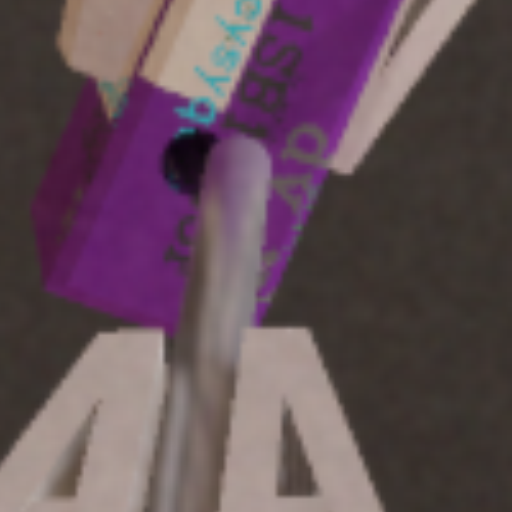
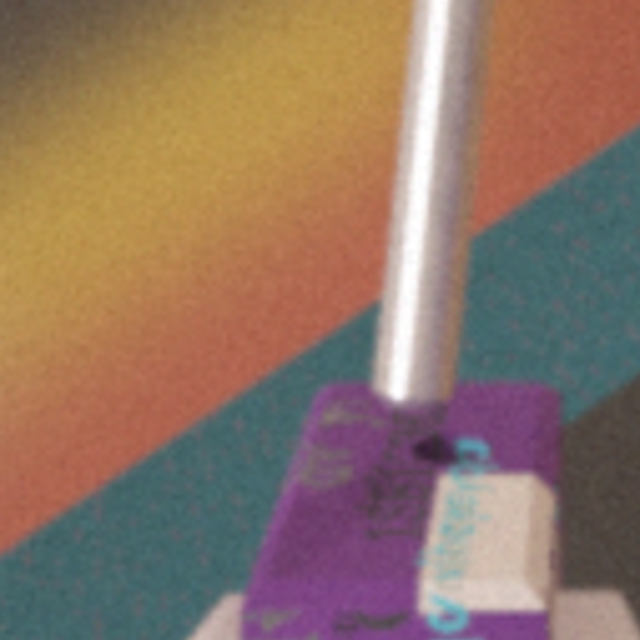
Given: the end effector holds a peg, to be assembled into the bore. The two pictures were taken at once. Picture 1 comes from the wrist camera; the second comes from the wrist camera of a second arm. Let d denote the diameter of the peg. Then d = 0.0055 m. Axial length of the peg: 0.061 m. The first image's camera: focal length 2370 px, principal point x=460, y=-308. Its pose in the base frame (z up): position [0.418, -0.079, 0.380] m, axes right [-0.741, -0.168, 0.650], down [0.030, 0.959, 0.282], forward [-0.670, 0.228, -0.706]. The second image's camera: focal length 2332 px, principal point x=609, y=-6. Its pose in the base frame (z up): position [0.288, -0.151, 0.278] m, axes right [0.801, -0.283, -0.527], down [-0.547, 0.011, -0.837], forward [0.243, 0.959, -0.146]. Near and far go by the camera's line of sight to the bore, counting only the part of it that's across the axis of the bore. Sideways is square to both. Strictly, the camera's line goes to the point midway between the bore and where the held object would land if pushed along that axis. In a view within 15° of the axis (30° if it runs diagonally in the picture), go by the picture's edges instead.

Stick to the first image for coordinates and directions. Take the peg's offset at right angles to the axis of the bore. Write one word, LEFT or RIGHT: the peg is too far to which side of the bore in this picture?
RIGHT
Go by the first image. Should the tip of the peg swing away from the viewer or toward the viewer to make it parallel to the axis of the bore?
Away
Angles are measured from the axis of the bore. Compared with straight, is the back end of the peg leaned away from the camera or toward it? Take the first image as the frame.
Away from the camera
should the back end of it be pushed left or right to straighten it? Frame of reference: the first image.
right
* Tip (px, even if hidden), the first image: x=239, y=161
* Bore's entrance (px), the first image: x=195, y=162
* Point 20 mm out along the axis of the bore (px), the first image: x=225, y=232
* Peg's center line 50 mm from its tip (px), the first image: x=189, y=501
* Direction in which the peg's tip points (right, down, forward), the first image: [-0.03, -0.24, 0.97]
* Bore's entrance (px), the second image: x=451, y=448
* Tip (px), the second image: x=411, y=406
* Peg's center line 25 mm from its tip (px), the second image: x=450, y=47
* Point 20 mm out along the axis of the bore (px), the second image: x=446, y=174
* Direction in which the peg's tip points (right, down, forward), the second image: [-0.10, 0.99, -0.05]
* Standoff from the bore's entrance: 4 mm
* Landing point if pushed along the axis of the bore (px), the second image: x=413, y=461
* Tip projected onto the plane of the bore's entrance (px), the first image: x=232, y=149
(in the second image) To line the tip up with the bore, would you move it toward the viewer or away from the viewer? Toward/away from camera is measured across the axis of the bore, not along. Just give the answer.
Away
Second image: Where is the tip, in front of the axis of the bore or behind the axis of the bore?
In front
